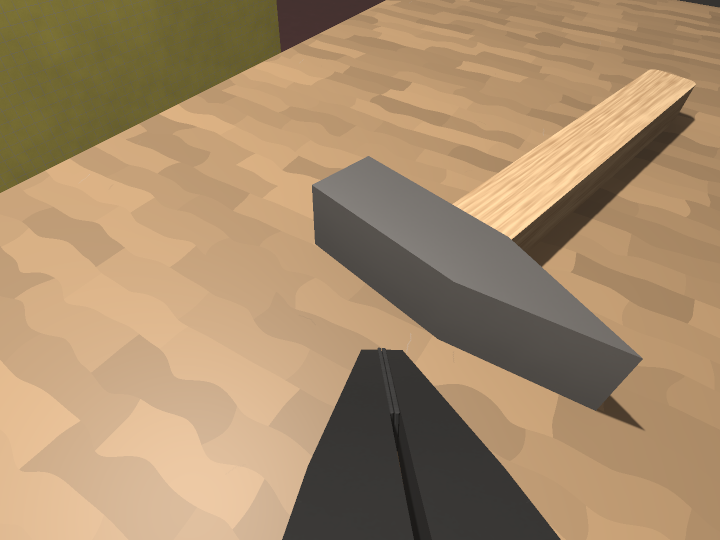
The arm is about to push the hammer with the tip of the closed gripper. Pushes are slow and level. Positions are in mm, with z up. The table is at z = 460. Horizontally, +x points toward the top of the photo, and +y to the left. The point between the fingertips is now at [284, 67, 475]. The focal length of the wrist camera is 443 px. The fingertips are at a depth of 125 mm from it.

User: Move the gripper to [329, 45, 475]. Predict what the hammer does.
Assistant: It slides along with almost no turn.
